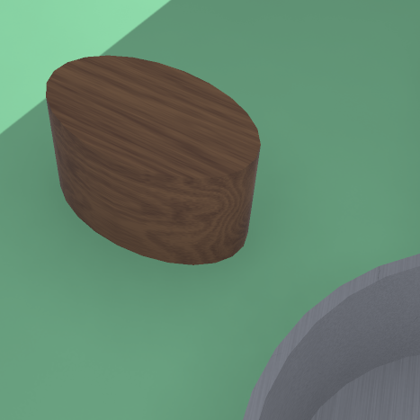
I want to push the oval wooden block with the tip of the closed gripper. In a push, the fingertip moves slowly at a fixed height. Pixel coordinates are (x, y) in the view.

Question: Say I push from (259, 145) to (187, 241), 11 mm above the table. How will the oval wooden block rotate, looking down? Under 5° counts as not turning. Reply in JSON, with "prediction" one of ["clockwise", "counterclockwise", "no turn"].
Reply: {"prediction": "clockwise"}
